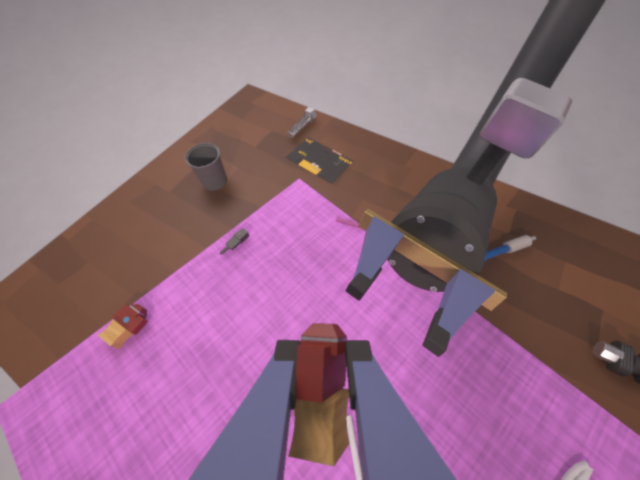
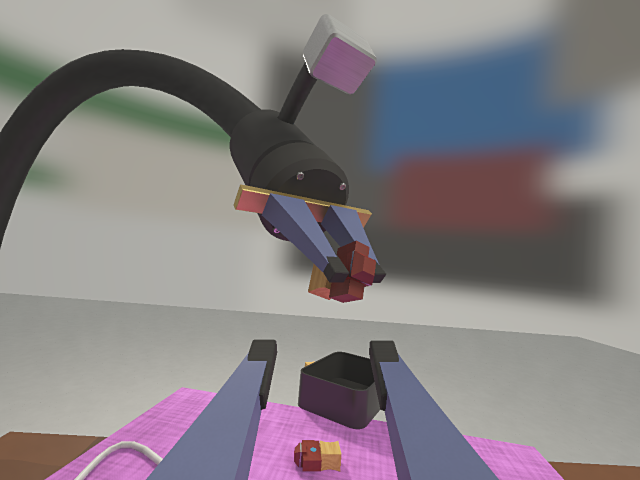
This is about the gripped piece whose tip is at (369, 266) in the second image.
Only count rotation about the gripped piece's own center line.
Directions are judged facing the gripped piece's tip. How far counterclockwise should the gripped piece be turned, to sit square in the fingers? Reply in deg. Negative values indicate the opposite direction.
19
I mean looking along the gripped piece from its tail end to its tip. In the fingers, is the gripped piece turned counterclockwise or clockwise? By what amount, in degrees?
counterclockwise, 19 degrees
